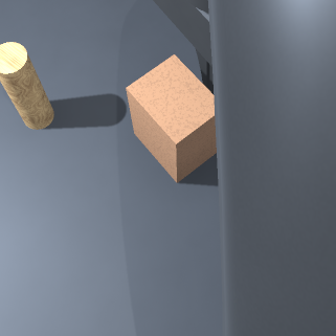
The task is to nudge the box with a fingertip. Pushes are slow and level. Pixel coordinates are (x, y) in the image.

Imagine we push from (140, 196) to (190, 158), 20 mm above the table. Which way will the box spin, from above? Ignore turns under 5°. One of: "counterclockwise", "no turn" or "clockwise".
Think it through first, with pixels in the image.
In the image, it goes mostly right.
The center of mass is at (175, 121). Projected to the push's height, it's at (176, 133).
The push's line passes below the center of mass.
Pushing right, below the center of mass, turns it counterclockwise.
Answer: counterclockwise
